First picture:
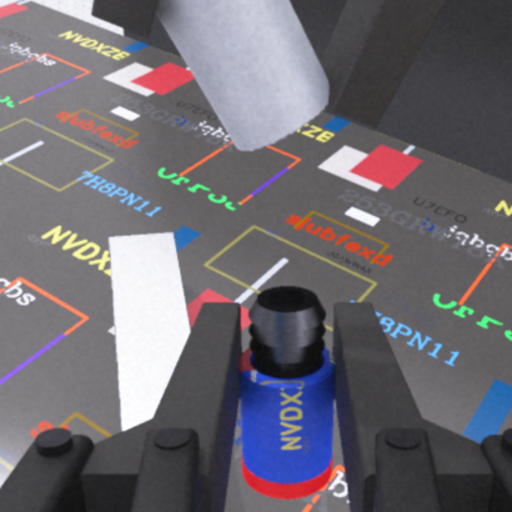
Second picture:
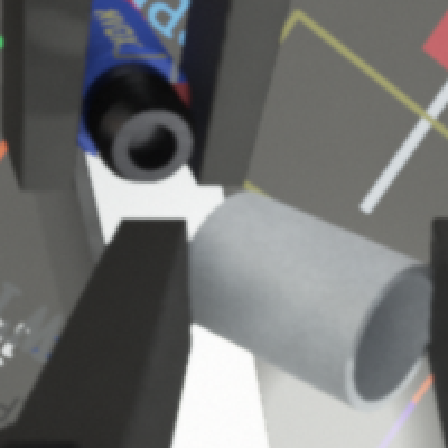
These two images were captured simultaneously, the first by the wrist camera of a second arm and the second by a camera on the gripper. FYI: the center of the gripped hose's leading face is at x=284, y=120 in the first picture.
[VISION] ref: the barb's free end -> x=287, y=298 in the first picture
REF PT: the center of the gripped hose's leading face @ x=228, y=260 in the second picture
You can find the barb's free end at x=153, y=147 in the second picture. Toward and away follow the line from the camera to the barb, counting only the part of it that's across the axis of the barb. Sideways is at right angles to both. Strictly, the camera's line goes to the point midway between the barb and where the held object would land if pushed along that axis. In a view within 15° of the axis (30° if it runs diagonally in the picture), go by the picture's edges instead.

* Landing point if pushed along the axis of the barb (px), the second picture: x=156, y=141
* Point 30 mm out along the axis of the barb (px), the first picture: x=287, y=137
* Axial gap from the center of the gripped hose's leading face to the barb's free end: 33 mm
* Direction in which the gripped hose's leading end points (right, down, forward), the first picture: [0.48, 0.71, 0.52]
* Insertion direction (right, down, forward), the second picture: [-0.35, -0.56, 0.75]
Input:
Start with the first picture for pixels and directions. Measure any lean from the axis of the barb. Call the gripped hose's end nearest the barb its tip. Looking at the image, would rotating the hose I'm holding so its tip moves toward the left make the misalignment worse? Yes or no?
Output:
No
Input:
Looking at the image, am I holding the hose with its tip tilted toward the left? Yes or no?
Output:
No
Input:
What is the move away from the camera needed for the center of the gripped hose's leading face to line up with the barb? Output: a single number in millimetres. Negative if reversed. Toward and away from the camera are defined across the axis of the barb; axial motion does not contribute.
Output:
1
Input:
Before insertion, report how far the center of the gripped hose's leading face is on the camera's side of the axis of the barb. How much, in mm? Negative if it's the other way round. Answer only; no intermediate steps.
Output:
1
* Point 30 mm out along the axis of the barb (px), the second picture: x=216, y=255
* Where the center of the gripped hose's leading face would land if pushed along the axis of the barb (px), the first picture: x=284, y=301
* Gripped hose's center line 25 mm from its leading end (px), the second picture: x=392, y=337
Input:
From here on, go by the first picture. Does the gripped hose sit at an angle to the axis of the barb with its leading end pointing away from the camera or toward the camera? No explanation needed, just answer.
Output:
Away
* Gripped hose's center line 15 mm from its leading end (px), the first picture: x=237, y=33
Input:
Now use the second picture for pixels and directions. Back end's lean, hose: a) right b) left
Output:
a
